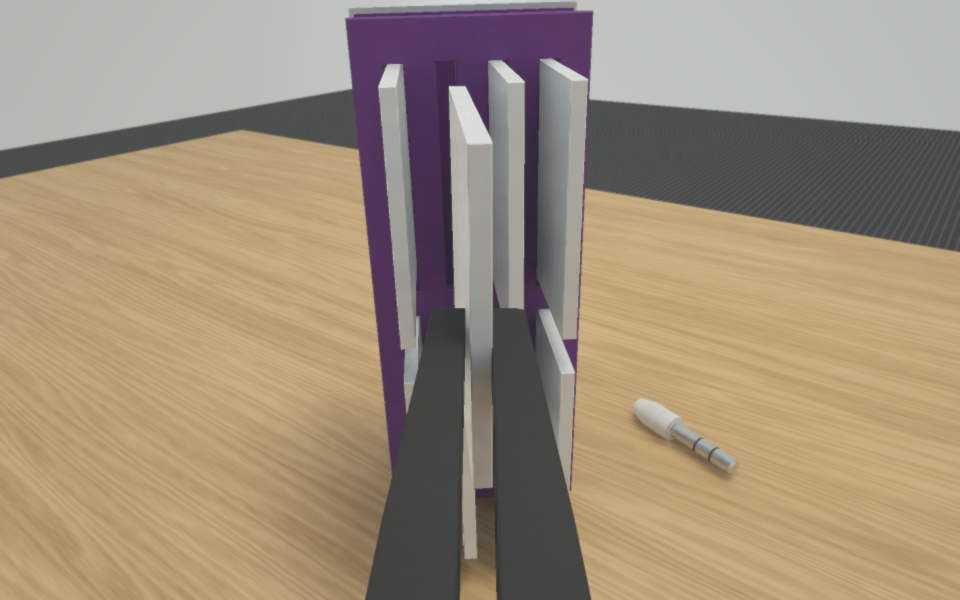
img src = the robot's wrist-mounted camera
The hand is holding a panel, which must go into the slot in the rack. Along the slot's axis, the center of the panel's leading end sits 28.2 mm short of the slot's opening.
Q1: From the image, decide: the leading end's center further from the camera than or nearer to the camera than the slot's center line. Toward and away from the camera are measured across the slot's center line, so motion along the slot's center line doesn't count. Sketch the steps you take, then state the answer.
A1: Leading end at x=459, y=221, slot at x=451, y=184
Gap along the axis ≈ 28.2 mm
Pushed straight in, it lands at x=454, y=190
Its miss has a component of 6.1 px further from the camera
Scale that way ≈ 3.35 px/mm
Offset = 6.1 / 3.35 = 1.8 mm
Answer: further

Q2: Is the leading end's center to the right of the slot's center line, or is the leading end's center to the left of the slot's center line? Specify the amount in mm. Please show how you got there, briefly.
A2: Leading end at x=459, y=221, slot at x=451, y=184
Gap along the axis ≈ 28.2 mm
Pushed straight in, it lands at x=454, y=190
Its miss has a component of 2.6 px to the right
Scale that way ≈ 3.43 px/mm
Offset = 2.6 / 3.43 = 0.8 mm
Answer: right, 0.8 mm

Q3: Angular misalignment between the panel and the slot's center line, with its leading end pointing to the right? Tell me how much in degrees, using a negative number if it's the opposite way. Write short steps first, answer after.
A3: Leading end at x=459, y=221
50 mm back along its center line: x=475, y=305
If it were straight, that would be at x=474, y=306
The difference has a component of 1.0 px to the right
At about 5.35 px/mm, that's 1.0 / 5.35 = 0.2 mm
Its rear end leans asin(0.2 / 50) = 0° that way
Answer: 0

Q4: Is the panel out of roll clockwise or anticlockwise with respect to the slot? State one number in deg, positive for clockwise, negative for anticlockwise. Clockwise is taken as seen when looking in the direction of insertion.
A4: +1
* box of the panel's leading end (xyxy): [448, 86, 469, 335]
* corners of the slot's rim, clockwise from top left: x=435, y=62, x=455, y=62, x=464, y=289, x=446, y=290
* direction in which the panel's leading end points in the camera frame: [-0.08, -0.43, 0.90]
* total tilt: 0 degrees
